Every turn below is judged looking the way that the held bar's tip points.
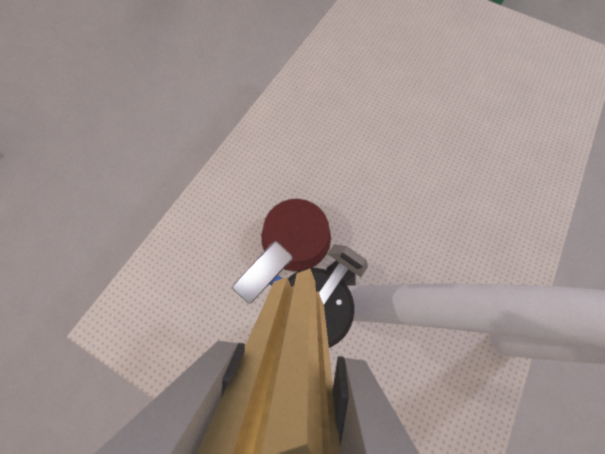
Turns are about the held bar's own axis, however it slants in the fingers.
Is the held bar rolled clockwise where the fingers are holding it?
No
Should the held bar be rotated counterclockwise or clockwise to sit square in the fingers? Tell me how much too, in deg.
Clockwise, 27 degrees
